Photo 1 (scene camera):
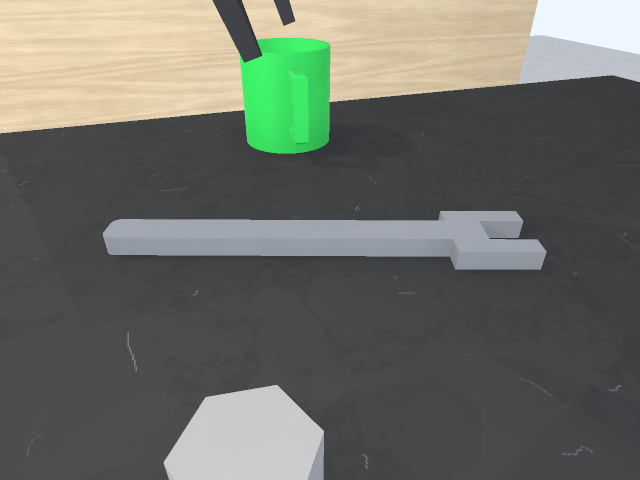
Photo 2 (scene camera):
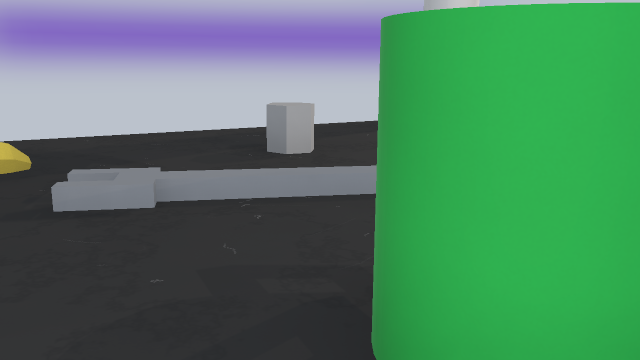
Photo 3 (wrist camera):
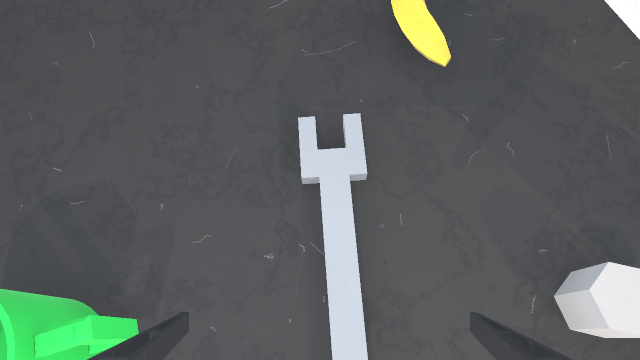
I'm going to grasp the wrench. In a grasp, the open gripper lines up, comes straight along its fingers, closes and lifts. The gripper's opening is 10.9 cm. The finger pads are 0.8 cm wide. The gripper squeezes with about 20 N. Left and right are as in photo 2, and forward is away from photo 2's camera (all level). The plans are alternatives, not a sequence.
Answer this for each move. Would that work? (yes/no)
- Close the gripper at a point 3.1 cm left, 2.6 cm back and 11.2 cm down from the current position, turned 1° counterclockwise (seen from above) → yes
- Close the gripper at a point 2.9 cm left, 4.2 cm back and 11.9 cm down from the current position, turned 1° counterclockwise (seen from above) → no
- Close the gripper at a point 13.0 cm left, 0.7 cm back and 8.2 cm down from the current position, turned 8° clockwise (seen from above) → no
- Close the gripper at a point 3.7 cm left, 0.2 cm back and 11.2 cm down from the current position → yes
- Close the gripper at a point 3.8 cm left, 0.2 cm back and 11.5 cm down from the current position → yes
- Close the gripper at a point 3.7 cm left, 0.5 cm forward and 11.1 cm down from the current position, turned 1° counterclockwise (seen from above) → yes
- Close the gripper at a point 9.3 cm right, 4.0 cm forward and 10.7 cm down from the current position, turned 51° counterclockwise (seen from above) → no
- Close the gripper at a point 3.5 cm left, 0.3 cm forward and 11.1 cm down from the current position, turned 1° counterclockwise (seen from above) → yes
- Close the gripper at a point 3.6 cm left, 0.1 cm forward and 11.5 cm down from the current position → yes
